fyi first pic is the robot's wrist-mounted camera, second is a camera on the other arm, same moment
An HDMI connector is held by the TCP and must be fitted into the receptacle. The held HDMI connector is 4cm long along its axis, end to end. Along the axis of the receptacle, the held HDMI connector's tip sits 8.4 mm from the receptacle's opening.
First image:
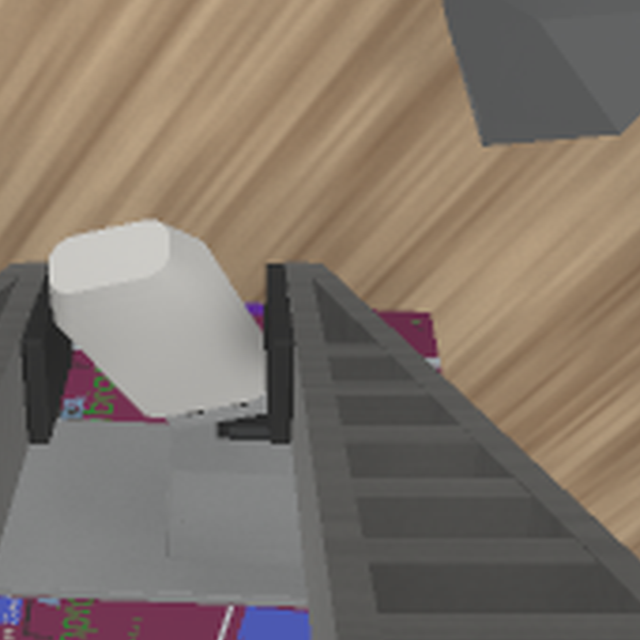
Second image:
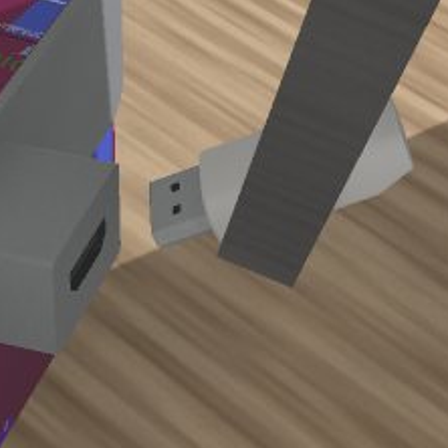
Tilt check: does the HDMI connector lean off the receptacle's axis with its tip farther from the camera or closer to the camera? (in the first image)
Farther
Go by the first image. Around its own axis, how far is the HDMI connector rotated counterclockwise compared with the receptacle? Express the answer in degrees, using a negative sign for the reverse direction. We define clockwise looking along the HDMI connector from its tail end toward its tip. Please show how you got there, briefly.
Across its tip, its midline runs from [176, 414] to [277, 396]
Matched to the receptacle, that would run from [176, 414] to [277, 396]
So it's rolled about 0°
So: 0
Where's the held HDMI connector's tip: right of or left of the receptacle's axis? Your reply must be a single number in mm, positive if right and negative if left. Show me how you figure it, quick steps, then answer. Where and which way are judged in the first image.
Tip at [226, 405], receptacle at [269, 427]
Gap along the axis ≈ 8.4 mm
Pushed straight in, it lands at [222, 449]
Its miss has a component of 44.6 px left
Scale that way ≈ 7.29 px/mm
Offset = 44.6 / 7.29 = 6.1 mm
So: -6.1
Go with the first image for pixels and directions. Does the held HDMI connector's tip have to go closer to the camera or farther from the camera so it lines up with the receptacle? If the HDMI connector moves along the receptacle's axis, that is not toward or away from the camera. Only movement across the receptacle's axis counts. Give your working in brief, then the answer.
The first image: tip at [226, 405], receptacle at [269, 427]
The second image: tip at [154, 219], receptacle at [88, 257]
Let g be the gap along the axis, d the offset away from the first image's camera, and s the offset to the right in the first image
s ≈ -6.1 mm
In the first image it looks 2.2 mm out along the axis: 0.71 g + 0.71 d + 0.02 s = 2.2
In the second image it looks -7.7 mm across the axis (down is positive): 0.82 d + 0.58 s = -7.7
Solving: g = 8.3 mm, d = -5.1 mm
So: Farther
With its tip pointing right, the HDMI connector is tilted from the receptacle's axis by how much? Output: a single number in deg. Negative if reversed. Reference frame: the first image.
19
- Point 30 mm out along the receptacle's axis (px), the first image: [290, 255]
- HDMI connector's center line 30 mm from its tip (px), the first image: [142, 299]
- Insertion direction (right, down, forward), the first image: [-0.06, 0.75, 0.65]
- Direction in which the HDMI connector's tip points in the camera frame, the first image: [0.31, 0.43, 0.85]
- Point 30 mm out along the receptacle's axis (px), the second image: [278, 297]
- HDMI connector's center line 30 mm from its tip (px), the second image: [341, 153]
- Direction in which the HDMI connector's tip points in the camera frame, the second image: [-0.94, 0.34, 0.11]
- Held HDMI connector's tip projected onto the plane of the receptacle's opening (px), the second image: [103, 208]
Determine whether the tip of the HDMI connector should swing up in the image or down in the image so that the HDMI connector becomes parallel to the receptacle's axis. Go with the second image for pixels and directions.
Up
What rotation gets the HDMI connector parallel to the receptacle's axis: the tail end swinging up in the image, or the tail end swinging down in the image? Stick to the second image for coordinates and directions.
Down
